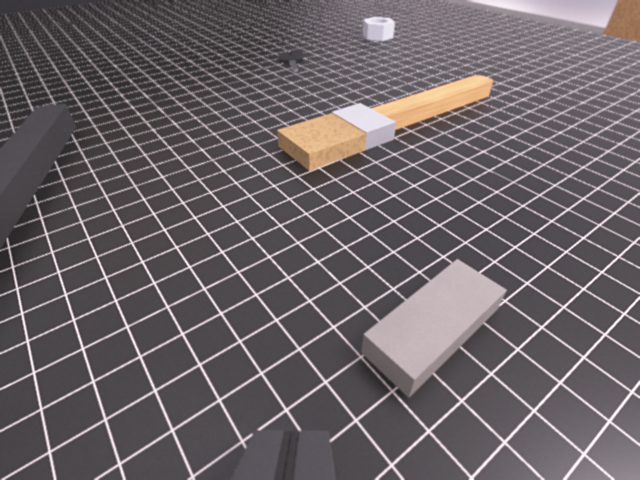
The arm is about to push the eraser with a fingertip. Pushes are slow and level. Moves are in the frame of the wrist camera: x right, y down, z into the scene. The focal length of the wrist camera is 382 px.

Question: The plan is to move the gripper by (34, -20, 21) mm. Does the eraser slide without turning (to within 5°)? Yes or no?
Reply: Yes

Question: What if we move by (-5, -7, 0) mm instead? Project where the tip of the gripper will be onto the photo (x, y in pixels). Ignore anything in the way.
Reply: (276, 428)

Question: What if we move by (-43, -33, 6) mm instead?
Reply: (155, 334)
